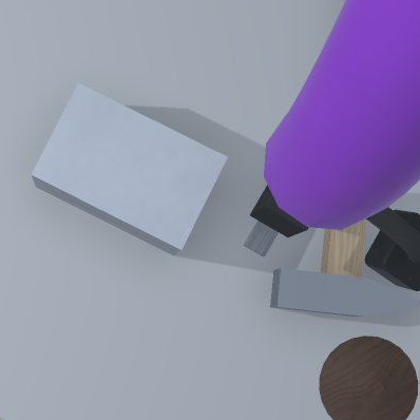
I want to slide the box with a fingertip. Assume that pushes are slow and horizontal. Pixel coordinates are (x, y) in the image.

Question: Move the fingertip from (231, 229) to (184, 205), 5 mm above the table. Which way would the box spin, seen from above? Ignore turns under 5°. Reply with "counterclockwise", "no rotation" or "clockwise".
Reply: no rotation
